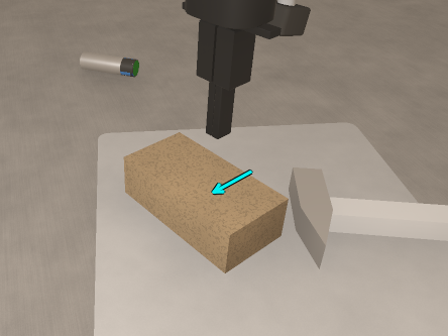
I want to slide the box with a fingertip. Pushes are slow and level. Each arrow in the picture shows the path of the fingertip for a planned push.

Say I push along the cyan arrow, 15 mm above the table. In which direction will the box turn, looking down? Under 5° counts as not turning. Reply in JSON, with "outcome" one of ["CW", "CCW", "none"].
{"outcome": "none"}
